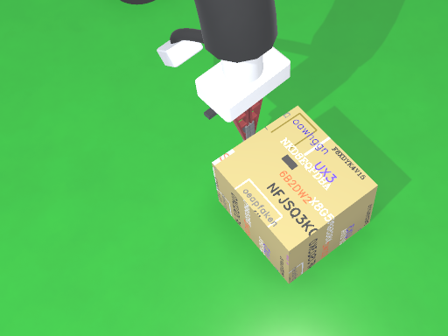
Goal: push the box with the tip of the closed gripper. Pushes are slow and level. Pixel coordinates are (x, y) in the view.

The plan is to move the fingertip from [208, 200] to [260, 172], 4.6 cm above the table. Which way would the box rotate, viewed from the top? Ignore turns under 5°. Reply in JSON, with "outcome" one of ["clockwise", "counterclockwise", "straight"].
{"outcome": "clockwise"}
